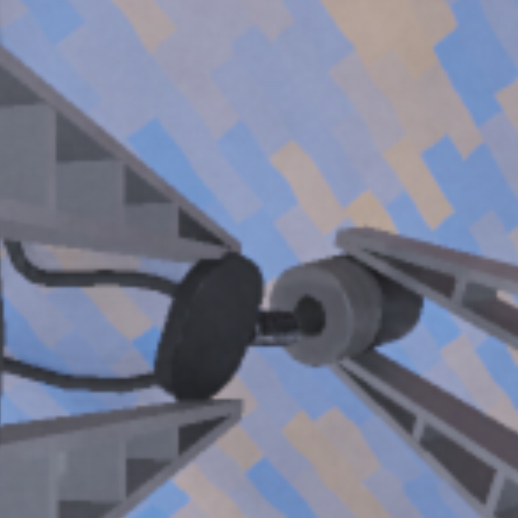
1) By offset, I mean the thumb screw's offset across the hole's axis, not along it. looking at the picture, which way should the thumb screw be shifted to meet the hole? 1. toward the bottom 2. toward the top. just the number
2
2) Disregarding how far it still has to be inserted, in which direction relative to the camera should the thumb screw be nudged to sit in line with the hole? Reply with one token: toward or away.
away
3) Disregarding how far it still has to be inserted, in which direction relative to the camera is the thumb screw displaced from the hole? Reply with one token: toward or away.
toward
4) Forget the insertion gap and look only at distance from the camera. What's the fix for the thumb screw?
Move it away from the camera.
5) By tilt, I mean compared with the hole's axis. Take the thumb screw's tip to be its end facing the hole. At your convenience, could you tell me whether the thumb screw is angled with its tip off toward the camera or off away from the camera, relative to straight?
Away
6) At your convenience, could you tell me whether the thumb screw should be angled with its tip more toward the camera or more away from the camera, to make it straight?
Toward
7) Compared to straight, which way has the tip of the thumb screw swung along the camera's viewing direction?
Away from the camera
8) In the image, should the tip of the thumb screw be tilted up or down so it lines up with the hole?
up
